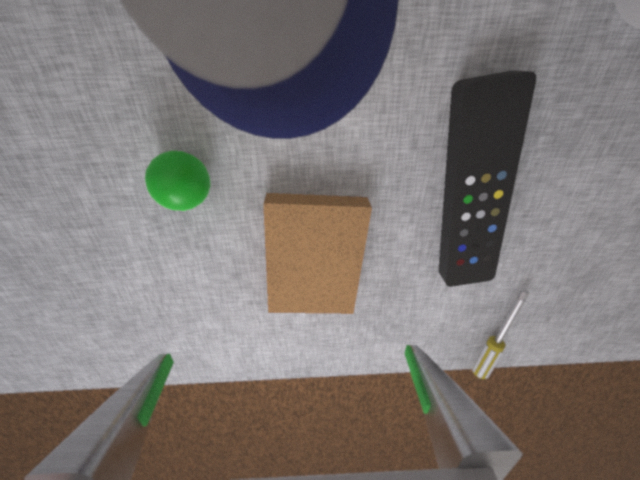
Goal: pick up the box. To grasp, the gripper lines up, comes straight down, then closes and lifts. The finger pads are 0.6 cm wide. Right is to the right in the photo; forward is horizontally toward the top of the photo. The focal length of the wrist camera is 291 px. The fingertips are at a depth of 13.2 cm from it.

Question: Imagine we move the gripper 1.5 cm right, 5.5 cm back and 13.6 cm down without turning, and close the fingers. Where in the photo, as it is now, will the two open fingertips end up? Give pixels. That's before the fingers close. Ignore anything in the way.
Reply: (260, 267) and (370, 264)

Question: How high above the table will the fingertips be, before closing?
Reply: 0.9 cm

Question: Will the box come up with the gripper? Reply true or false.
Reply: true

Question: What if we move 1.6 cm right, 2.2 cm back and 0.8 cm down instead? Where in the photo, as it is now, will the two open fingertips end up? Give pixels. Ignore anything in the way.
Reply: (222, 370) and (424, 362)

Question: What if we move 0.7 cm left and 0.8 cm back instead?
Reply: (162, 369) and (388, 360)

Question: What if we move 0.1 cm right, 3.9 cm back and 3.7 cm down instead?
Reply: (213, 345) and (380, 339)

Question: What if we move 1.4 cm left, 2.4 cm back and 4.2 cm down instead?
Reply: (185, 322) and (356, 317)

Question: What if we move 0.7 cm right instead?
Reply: (189, 356) and (420, 348)

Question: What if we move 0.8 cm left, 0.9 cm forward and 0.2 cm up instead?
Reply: (146, 349) and (392, 340)

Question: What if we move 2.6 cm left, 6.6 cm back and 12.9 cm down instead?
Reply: (216, 282) and (327, 279)
